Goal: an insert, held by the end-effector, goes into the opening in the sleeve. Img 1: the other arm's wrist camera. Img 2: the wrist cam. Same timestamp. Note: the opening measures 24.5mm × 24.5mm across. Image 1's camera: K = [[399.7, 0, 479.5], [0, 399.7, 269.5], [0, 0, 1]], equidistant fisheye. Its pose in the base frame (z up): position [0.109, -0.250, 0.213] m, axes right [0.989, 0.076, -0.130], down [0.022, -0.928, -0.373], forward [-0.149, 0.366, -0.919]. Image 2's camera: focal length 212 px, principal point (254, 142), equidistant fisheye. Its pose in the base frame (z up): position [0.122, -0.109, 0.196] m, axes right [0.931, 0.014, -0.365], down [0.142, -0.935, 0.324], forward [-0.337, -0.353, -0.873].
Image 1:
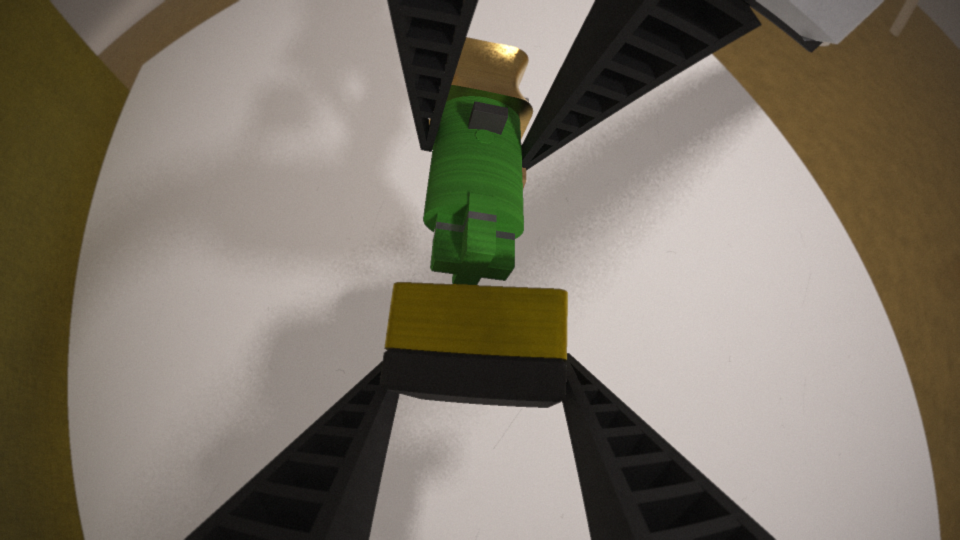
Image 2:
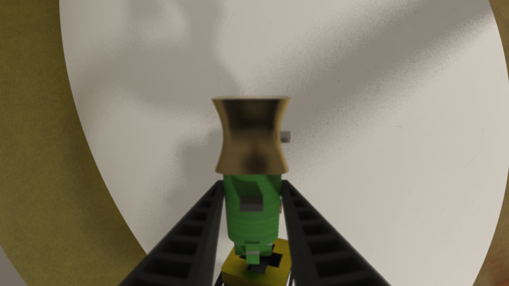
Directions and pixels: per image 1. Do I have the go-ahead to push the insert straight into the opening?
Not yet. Tilt the insert's back end 2 deg right and 5 deg towards the camera, pivoting on its tip. Roll it 18 deg clockwise, as seen from its back end. Move the insert 4.2 mm right and 4.6 mm away from the camera. Then slide it straight in.
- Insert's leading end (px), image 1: (471, 271)
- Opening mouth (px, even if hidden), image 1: (484, 310)
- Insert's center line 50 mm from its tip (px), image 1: (478, 135)
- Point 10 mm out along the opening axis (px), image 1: (487, 275)
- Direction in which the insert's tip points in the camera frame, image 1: [-0.03, 0.90, -0.44]
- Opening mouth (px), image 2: (261, 256)
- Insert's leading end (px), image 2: (253, 251)
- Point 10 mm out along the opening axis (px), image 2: (261, 246)
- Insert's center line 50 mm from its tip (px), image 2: (252, 178)
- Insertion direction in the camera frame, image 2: [-0.01, 0.93, 0.36]
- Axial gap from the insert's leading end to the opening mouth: 9.1 mm
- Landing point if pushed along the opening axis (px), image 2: (253, 260)
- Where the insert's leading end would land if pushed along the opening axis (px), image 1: (468, 304)
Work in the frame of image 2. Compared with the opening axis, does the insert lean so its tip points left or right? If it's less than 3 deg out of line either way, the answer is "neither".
neither
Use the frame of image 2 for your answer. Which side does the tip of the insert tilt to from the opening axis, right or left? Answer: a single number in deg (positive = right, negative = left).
1
